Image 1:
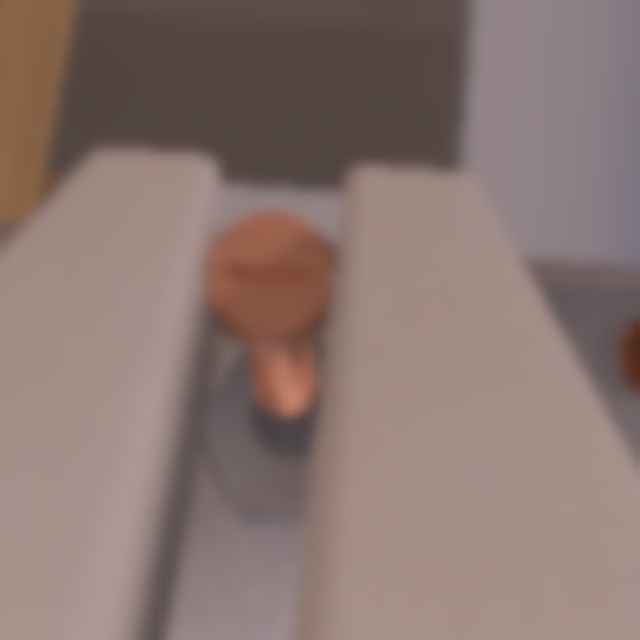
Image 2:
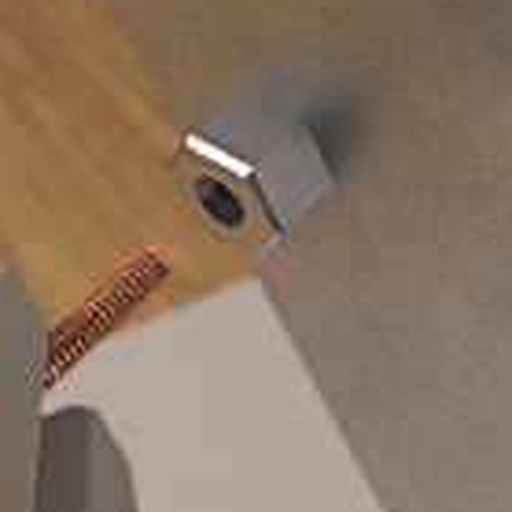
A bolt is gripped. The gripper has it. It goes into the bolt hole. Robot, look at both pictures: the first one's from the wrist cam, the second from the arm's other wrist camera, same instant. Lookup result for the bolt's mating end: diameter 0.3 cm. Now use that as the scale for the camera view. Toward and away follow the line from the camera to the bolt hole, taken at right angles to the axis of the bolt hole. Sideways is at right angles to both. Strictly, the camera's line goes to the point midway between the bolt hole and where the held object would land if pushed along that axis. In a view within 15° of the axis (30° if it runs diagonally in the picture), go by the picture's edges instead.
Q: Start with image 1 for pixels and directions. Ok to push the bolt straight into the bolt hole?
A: Yes. It's lined up and straight, so push it straight in.
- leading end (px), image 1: (286, 385)
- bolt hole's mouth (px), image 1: (291, 416)
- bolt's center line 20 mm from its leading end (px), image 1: (272, 285)
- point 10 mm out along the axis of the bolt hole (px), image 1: (285, 374)
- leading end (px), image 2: (156, 261)
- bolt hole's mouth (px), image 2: (220, 202)
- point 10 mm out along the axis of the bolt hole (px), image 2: (123, 292)
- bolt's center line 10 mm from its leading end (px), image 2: (56, 353)
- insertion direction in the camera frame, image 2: [0.70, -0.59, 0.41]
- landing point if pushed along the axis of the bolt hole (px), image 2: (218, 203)
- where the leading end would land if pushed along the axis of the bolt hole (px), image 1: (290, 412)

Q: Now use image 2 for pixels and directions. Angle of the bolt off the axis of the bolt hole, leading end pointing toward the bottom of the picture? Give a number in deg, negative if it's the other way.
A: 0
